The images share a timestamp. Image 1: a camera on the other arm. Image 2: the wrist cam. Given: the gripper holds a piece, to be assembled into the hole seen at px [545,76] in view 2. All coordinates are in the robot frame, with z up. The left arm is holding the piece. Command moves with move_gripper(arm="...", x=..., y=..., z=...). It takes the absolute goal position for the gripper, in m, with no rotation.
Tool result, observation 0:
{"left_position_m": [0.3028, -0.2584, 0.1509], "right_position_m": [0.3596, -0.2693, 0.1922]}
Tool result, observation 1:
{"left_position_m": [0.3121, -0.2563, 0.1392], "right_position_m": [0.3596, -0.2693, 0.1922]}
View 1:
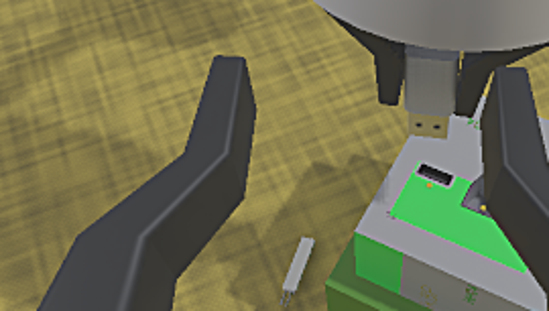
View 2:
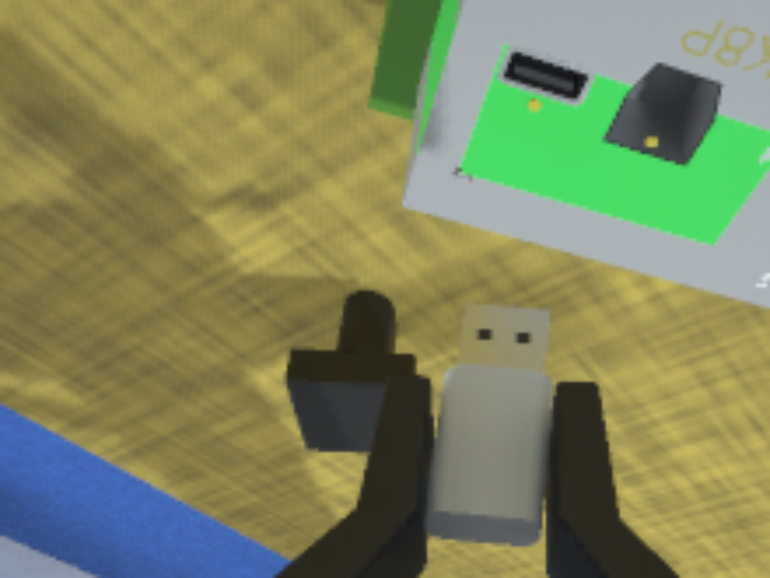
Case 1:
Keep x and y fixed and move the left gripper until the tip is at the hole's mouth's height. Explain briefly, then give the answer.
Now at [0.3121, -0.2563, 0.1392]
Move by [0.0000, 0.0000, -0.0387]
x: 0.3121 + 0.0000 = 0.3121
y: -0.2563 + 0.0000 = -0.2563
z: 0.1392 - 0.0387 = 0.1005
Answer: move_gripper(arm="left", x=0.3121, y=-0.2563, z=0.1005)
